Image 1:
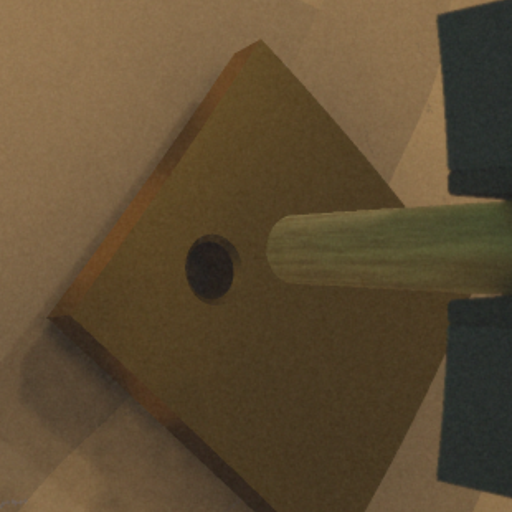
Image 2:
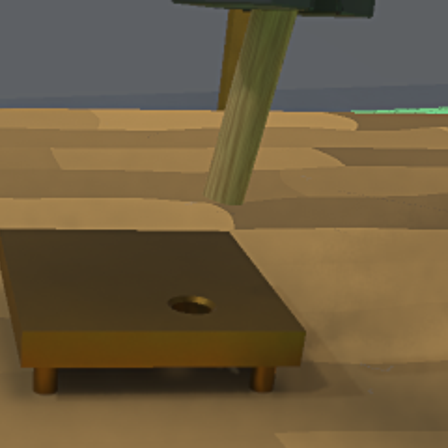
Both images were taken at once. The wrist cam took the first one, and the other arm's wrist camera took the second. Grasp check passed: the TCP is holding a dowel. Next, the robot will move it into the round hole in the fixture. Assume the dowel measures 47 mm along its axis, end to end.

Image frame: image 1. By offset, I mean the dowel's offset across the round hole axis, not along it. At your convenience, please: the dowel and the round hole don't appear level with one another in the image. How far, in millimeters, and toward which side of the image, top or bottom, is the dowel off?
Toward the top, 1 mm

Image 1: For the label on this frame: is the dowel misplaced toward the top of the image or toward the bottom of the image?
Top

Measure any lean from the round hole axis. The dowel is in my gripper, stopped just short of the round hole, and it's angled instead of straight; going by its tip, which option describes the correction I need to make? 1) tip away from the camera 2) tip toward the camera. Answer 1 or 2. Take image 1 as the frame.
2

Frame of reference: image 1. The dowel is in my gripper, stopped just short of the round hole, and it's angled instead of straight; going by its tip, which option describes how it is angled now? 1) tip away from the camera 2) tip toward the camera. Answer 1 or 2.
1

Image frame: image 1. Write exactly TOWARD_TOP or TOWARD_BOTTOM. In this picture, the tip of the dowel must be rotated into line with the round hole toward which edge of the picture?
TOWARD_BOTTOM

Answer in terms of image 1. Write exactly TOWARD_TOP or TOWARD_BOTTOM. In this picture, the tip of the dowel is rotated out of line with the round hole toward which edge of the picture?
TOWARD_TOP

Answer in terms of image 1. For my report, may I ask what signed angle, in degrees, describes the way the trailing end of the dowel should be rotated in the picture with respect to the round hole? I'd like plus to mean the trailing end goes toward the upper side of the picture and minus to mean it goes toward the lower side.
+5.9°

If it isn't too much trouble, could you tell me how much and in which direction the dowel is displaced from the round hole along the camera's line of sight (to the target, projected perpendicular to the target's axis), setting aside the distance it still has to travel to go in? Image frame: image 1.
4 mm toward the camera
